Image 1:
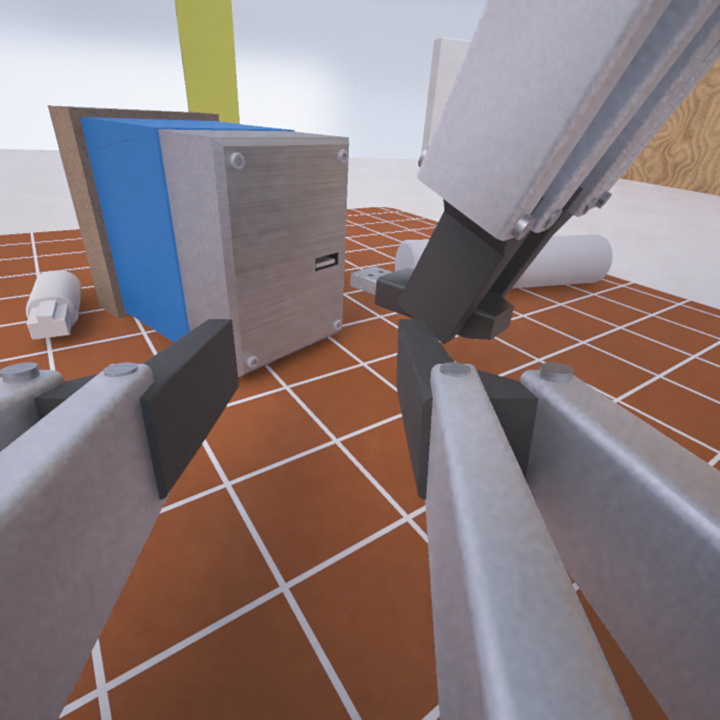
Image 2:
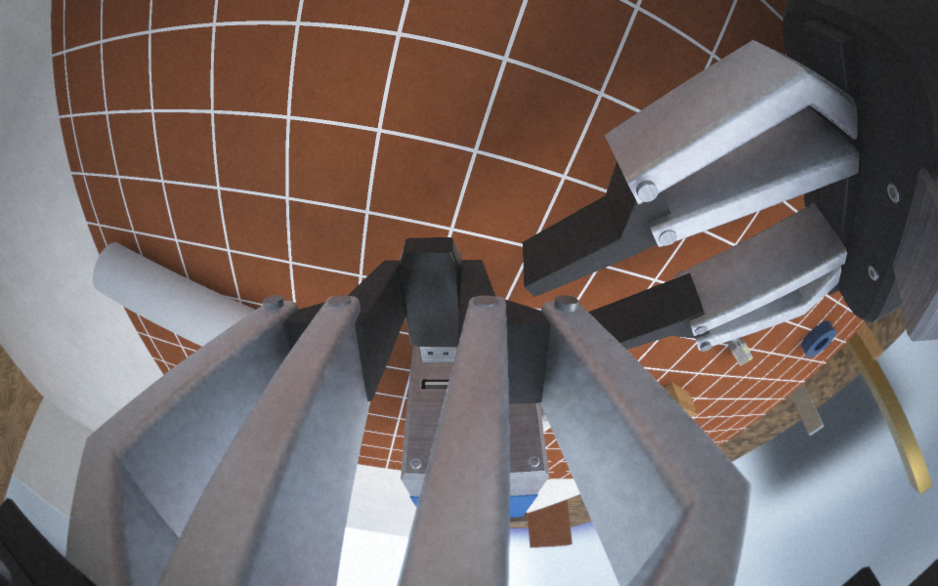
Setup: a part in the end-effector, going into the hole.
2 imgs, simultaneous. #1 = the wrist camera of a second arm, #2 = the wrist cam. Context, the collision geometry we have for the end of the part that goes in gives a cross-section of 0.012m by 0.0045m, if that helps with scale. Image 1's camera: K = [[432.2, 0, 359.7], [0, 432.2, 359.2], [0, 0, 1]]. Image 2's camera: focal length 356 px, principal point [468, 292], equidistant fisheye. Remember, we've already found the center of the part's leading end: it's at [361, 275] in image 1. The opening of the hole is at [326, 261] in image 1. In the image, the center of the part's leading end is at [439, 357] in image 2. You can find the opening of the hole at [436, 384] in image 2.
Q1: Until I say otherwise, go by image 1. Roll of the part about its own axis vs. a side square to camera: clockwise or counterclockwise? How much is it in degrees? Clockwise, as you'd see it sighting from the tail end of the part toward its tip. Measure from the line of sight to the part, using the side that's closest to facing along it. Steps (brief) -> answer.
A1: Across its tip, its midline runs from [361, 282] to [362, 269]
Square to the camera, that would run from [359, 282] to [364, 269]
So it's rolled about 23° counterclockwise
So: Counterclockwise, 23°

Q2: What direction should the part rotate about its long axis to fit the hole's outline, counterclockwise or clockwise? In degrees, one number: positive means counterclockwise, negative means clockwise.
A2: 1

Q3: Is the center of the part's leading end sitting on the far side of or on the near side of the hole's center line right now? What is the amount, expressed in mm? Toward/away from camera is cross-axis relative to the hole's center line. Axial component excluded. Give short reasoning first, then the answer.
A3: Image 1: tip at [361, 275], hole at [326, 261]
Image 2: tip at [439, 357], hole at [436, 384]
Let g be the gap along the axis, d the offset away from image 1's camera, and s the offset downward in image 1
s ≈ 0.9 mm
In image 1 it looks 12.4 mm out along the axis: 0.75 g + 0.66 d = 12.4
In image 2 it looks 2.3 mm across the axis (right is positive): -0.84 d + 0.54 s = 2.3
Solving: g = 18.4 mm, d = -2.2 mm
So: Near side, 2.2 mm

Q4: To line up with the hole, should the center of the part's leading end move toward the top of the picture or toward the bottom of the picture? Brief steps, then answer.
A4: Tip at [361, 275], hole at [326, 261]
Gap along the axis ≈ 18.3 mm
Pushed straight in, it lands at [322, 262]
Its miss has a component of 2.6 px toward the bottom of the picture
Scale that way ≈ 2.85 px/mm
Offset = 2.6 / 2.85 = 0.9 mm
So: Up

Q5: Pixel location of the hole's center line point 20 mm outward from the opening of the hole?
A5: [370, 275]

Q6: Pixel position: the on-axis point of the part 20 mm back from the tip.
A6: [411, 292]

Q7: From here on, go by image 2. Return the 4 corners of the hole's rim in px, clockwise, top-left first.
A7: [421, 379], [452, 379], [451, 389], [421, 389]

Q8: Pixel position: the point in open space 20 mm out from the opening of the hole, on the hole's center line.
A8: [432, 355]

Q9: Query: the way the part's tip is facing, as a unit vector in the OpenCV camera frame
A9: [0.00, 0.72, 0.69]

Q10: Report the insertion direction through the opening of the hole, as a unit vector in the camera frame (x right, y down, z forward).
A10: [0.00, 0.72, 0.69]

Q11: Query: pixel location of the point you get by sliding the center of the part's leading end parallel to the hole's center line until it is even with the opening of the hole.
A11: [442, 384]

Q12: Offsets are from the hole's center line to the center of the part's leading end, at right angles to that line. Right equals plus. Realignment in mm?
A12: -2.3 mm

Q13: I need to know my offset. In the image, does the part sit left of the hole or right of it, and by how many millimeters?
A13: Right of it, 2.3 mm

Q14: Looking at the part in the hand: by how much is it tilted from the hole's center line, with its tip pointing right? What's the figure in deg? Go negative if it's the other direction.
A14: 0
